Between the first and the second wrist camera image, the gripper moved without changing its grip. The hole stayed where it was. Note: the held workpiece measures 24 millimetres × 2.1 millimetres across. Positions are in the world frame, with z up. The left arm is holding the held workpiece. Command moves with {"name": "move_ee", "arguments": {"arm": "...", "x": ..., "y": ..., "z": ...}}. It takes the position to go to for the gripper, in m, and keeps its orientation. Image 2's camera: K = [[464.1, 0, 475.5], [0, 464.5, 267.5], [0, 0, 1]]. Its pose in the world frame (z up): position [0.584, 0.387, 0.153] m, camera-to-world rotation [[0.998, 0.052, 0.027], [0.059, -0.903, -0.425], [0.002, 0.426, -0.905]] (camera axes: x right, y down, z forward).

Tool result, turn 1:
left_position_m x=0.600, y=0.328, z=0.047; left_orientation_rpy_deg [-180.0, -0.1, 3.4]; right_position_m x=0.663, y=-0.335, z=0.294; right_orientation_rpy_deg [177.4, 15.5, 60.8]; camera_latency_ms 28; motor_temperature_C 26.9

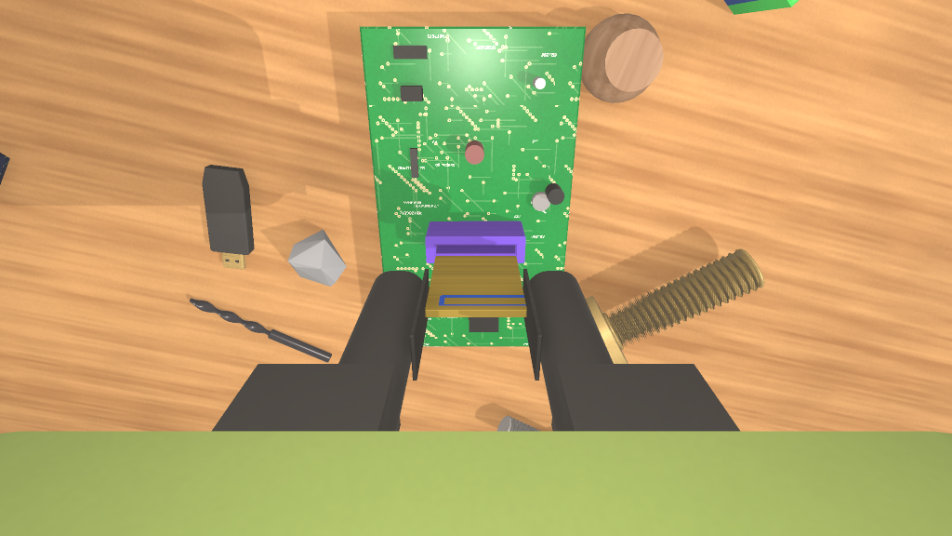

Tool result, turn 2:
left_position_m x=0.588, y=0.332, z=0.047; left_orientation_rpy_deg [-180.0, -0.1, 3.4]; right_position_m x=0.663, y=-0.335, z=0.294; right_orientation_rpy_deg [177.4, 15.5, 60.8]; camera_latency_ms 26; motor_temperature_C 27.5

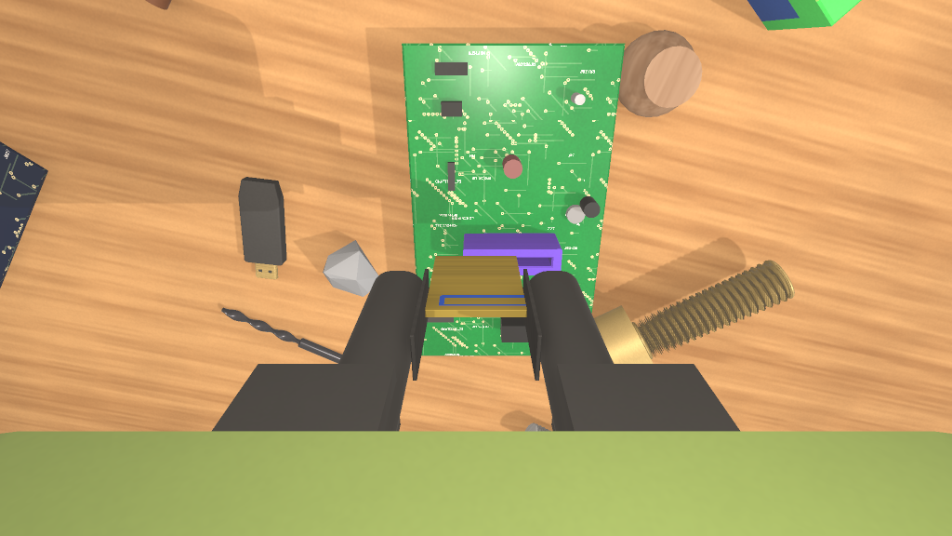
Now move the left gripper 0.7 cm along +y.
{"name": "move_ee", "arguments": {"arm": "left", "x": 0.588, "y": 0.339, "z": 0.047}}

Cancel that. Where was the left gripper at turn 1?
x=0.600, y=0.328, z=0.047

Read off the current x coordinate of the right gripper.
0.663 m

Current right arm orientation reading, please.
[177.4, 15.5, 60.8]
